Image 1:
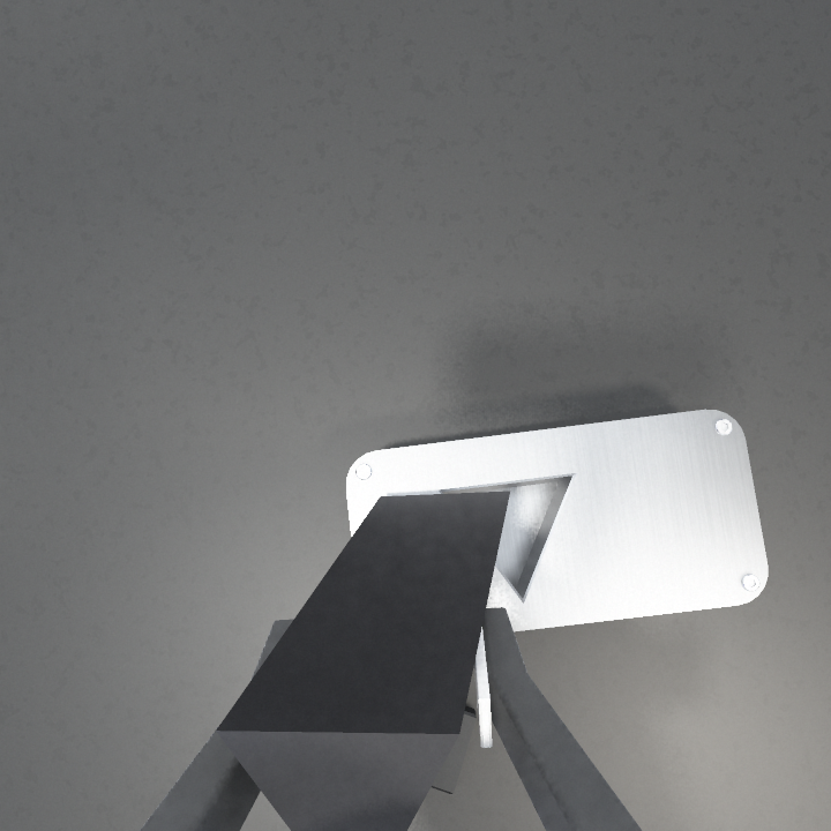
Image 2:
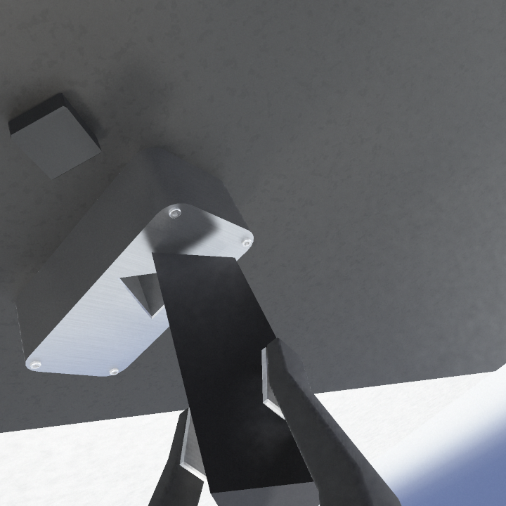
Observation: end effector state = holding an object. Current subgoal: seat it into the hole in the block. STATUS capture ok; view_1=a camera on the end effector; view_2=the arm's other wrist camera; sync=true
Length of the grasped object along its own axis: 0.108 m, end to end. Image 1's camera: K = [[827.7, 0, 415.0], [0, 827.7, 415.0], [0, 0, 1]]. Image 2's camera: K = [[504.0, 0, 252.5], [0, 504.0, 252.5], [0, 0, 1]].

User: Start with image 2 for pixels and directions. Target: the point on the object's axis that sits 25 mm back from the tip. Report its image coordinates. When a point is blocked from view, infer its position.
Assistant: (202, 311)
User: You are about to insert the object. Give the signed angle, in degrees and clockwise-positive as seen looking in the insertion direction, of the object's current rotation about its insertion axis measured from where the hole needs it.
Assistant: +3.5°
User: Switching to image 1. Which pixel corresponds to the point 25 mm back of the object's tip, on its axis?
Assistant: (433, 566)
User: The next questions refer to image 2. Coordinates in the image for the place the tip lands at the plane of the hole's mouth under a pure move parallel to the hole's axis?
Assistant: (184, 262)
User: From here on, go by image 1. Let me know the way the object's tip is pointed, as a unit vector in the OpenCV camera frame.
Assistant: [0.17, -0.21, 0.96]
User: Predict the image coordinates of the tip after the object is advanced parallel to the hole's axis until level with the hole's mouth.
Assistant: (448, 529)
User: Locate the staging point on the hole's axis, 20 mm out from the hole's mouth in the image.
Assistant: (518, 521)
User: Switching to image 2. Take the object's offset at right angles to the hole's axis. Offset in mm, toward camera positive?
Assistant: 10.7 mm
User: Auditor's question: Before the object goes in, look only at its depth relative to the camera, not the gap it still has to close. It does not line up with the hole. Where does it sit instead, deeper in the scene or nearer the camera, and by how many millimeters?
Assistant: Nearer the camera, 10.7 mm
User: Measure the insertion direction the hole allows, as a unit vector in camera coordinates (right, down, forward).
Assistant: [-0.40, -0.72, 0.57]
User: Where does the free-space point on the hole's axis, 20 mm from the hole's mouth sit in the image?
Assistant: (173, 325)
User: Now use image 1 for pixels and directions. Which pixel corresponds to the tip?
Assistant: (447, 530)
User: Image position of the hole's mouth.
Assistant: (512, 521)
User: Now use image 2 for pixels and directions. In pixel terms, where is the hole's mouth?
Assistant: (158, 288)
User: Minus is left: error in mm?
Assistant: 14.1 mm
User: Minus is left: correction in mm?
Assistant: -14.1 mm
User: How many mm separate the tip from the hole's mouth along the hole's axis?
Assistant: 7.6 mm
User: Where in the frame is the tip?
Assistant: (190, 276)
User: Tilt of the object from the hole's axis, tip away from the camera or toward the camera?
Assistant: away
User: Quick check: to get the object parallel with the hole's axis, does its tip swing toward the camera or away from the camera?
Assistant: toward
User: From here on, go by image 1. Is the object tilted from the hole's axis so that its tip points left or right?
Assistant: right
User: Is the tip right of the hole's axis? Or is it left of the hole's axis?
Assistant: left
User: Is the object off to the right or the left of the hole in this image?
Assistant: The left
